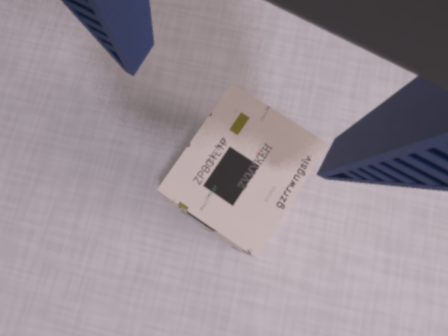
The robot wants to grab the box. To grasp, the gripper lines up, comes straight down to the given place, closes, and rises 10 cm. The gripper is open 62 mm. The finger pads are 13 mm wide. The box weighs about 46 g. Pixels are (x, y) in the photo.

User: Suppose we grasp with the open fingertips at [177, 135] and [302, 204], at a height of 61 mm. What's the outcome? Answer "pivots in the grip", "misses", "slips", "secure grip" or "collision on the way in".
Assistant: misses
